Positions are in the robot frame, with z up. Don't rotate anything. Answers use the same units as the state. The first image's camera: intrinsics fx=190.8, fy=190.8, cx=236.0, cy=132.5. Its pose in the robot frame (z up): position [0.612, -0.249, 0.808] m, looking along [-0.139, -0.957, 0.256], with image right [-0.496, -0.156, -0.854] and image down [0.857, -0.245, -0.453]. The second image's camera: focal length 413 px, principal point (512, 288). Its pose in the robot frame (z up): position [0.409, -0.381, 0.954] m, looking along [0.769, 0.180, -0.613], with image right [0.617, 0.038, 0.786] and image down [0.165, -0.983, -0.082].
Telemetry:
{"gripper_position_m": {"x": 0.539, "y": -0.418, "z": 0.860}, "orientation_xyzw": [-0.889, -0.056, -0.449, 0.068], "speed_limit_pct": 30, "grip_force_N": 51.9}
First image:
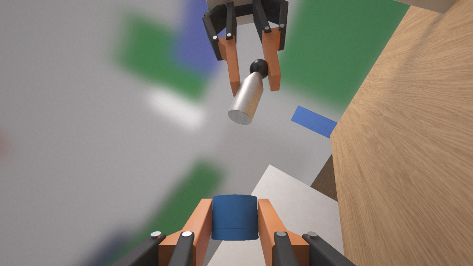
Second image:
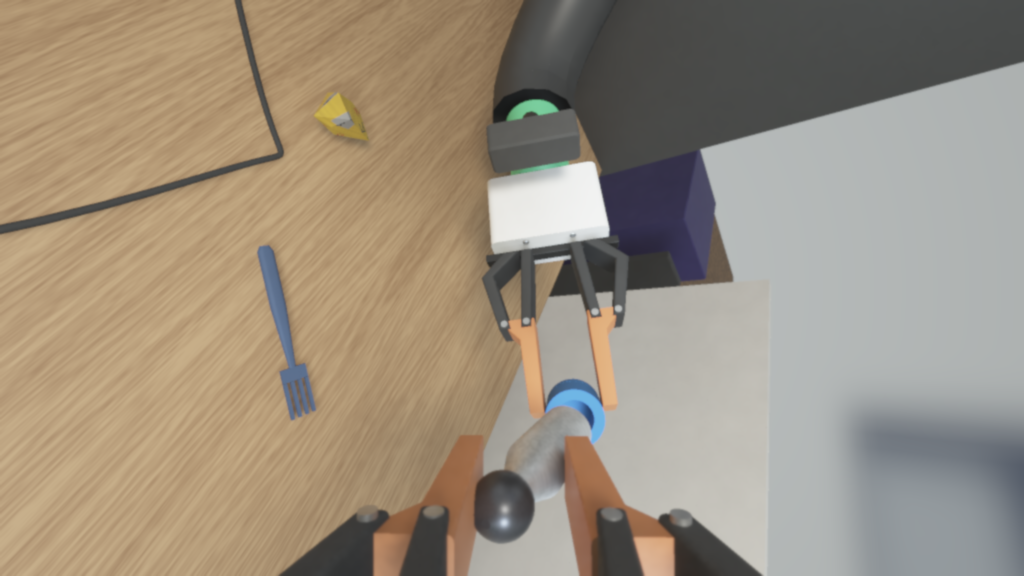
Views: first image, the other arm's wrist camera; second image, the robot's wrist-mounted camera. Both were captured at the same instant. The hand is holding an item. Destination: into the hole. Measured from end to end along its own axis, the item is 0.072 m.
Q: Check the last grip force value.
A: 51.9 N
